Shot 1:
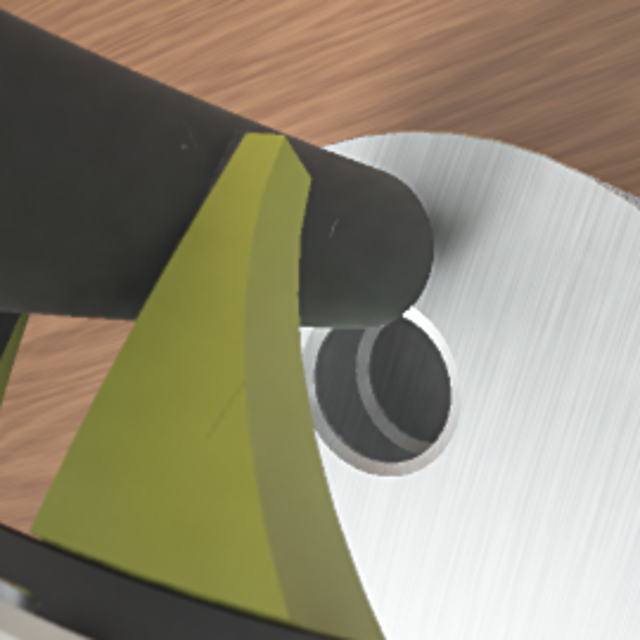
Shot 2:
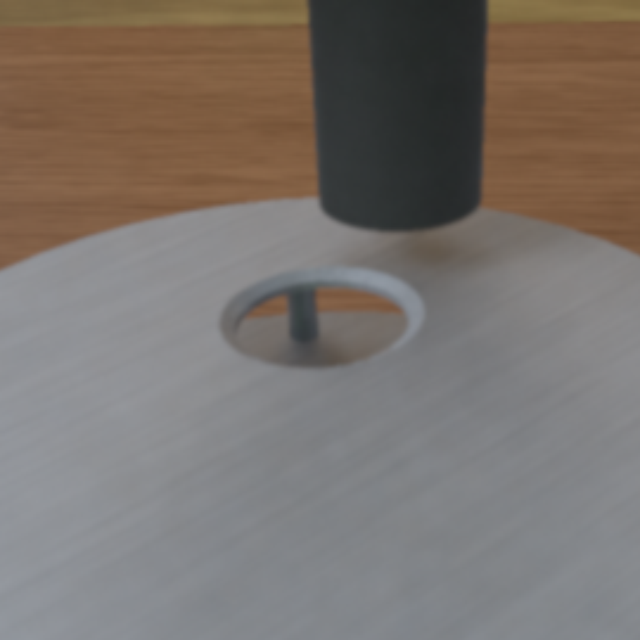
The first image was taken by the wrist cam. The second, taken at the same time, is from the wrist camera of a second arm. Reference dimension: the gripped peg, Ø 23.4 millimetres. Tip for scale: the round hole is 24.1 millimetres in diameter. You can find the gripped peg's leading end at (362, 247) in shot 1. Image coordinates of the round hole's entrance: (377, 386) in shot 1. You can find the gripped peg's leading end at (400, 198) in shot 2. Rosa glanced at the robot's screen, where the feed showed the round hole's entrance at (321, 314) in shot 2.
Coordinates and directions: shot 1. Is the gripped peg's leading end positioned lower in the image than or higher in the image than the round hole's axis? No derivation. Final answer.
Higher
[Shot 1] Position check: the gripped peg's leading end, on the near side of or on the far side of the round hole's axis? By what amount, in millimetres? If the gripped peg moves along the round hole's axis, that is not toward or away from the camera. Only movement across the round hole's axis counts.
Near side, 4 mm
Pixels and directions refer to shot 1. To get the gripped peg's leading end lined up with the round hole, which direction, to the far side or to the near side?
Far side
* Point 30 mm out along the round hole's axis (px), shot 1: (280, 405)
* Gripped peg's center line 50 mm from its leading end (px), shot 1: (161, 205)
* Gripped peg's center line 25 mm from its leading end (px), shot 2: (397, 11)
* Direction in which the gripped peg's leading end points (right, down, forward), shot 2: [0.04, 0.77, 0.64]
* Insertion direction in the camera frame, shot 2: [0.05, 0.75, 0.65]
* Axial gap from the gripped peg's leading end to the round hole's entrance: 8 mm
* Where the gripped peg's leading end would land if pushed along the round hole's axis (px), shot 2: (401, 251)
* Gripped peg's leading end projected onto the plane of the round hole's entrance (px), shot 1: (385, 249)
